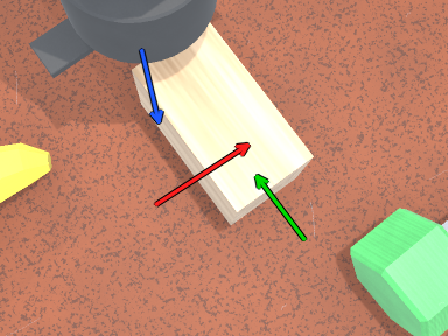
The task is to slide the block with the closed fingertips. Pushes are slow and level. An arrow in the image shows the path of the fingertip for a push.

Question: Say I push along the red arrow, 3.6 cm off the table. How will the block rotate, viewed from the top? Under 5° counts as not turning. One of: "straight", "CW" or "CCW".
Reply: CCW
